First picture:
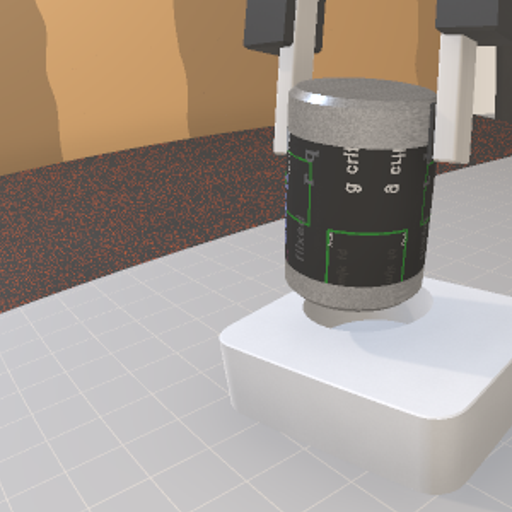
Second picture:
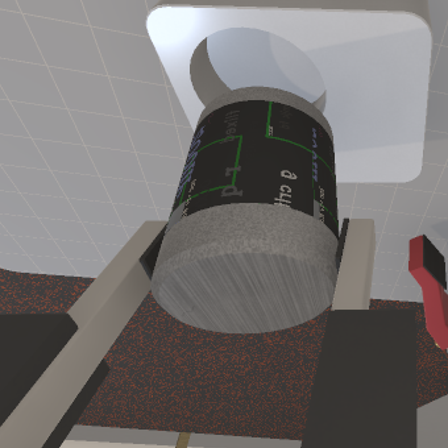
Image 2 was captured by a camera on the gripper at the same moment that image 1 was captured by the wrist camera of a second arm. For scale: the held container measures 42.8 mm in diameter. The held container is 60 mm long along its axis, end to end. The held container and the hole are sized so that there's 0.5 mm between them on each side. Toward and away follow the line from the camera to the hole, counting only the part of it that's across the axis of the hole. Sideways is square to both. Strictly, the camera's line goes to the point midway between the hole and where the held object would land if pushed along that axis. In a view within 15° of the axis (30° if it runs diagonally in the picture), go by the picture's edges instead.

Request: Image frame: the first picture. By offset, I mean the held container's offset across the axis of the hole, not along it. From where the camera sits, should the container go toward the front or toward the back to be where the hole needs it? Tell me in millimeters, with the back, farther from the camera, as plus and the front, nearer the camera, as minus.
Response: +10.2 mm
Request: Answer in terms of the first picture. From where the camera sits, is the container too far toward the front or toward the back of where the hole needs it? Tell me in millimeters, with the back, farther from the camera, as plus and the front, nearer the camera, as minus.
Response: -10.2 mm
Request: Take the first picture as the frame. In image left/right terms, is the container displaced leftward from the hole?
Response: Yes
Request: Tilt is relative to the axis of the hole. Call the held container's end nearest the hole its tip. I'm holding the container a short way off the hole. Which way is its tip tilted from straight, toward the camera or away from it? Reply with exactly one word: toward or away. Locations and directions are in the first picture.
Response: away
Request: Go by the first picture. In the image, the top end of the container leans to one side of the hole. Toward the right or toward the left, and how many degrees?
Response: Toward the right, 6°
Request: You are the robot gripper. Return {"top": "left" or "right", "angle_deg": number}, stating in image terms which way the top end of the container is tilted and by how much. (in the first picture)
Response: {"top": "right", "angle_deg": 6}
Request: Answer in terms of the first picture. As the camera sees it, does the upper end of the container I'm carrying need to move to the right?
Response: No
